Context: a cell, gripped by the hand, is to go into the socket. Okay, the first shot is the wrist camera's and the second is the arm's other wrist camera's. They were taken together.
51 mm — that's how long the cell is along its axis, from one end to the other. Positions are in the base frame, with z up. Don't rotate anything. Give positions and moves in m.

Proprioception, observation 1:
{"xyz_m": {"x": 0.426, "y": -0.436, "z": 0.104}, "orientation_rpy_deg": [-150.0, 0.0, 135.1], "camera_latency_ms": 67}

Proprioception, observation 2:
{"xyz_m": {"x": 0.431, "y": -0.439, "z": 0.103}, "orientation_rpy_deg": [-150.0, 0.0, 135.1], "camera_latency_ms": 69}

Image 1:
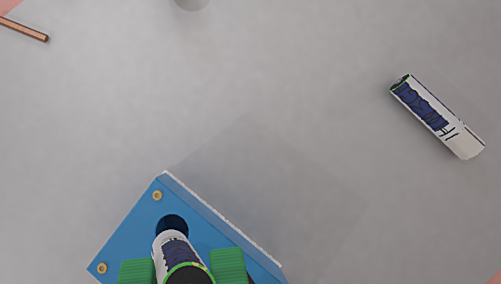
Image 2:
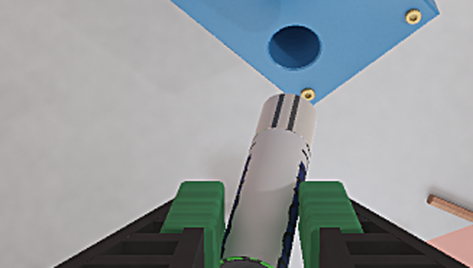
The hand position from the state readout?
{"x": 0.431, "y": -0.439, "z": 0.103}
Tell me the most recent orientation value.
[-150.0, 0.0, 135.1]
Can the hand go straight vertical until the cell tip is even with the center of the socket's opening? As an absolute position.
{"x": 0.431, "y": -0.439, "z": 0.073}
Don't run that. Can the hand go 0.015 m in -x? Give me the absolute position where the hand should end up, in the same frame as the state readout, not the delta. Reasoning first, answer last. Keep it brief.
Now at {"x": 0.431, "y": -0.439, "z": 0.103}
Move by {"x": -0.015, "y": 0.000, "z": 0.000}
x: 0.431 - 0.015 = 0.416
y: -0.439 + 0.000 = -0.439
z: 0.103 + 0.000 = 0.103
Answer: {"x": 0.416, "y": -0.439, "z": 0.103}
